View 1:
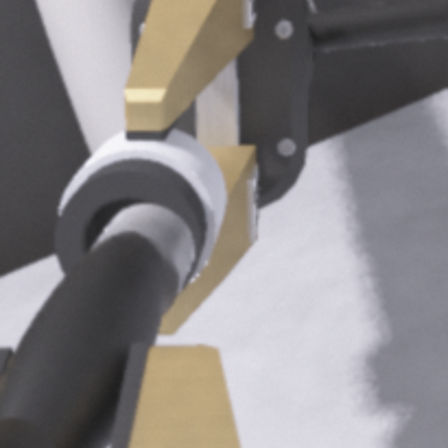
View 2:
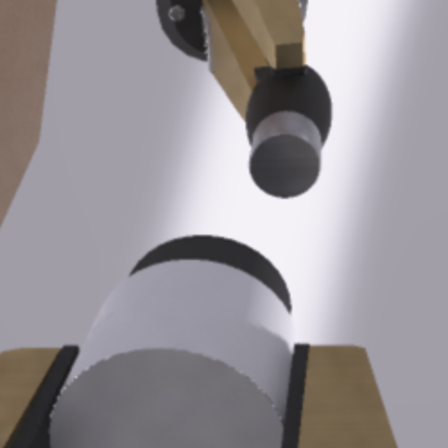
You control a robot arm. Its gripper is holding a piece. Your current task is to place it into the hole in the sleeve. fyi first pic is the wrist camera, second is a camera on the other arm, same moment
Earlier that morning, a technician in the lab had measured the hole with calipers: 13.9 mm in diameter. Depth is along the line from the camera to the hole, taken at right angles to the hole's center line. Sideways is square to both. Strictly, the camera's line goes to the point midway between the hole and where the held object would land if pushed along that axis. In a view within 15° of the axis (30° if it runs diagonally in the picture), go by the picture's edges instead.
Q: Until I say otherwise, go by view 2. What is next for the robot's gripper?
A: Tilt the piece's tail end 2° to the right and 4° nearer to the camera, pivoting on its tip. Shift the piece 6 mm to the left and 10 mm further from the camera. Then push it straight in.
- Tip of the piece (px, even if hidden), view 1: [149, 246]
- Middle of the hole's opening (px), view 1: [127, 242]
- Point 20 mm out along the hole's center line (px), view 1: [100, 291]
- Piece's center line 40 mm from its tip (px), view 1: [51, 415]
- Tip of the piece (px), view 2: [285, 166]
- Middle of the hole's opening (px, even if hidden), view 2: [208, 306]
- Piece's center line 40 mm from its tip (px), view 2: [291, 90]
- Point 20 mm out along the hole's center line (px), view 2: [229, 231]
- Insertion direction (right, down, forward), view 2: [0.02, 0.36, -0.93]
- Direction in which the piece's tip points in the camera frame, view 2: [0.08, 0.30, -0.95]
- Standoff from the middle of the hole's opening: 26 mm
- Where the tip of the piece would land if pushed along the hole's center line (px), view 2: [267, 255]
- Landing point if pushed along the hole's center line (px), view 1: [178, 189]
